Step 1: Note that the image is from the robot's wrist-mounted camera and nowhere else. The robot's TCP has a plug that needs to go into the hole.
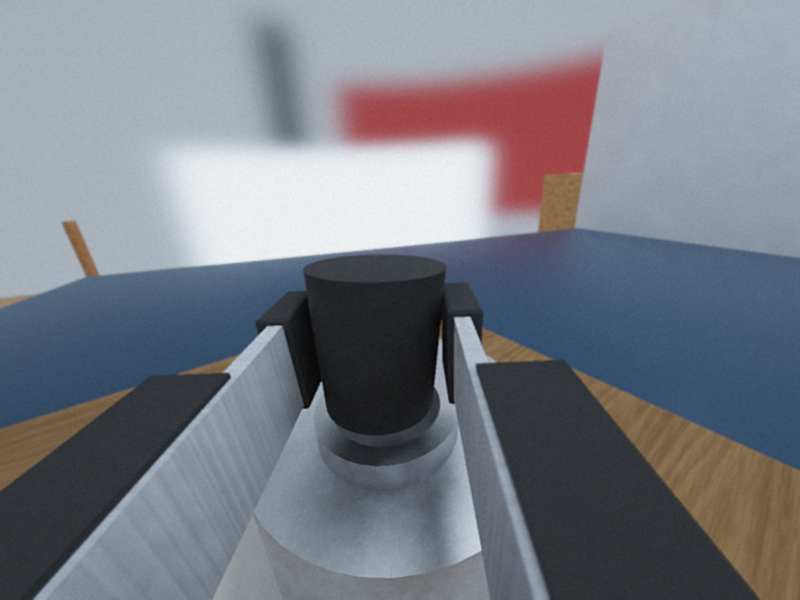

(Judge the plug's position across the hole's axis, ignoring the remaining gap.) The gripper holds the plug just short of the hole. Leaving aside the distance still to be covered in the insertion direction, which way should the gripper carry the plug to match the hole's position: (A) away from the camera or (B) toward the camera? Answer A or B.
A

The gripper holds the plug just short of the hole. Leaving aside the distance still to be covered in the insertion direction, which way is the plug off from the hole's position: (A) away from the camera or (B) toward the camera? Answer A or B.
B

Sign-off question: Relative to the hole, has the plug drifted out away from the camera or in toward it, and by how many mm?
In toward the camera, 4.2 mm

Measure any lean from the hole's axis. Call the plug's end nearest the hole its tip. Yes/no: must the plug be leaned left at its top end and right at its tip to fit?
yes

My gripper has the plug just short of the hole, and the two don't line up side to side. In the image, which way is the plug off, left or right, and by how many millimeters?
Left, 1.9 mm

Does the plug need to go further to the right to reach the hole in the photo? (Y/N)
Y

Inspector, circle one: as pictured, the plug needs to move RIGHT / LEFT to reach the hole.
Right

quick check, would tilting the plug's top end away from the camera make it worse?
yes

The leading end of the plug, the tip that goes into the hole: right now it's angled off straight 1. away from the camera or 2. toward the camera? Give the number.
2

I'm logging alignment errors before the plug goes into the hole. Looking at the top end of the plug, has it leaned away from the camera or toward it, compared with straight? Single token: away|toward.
away
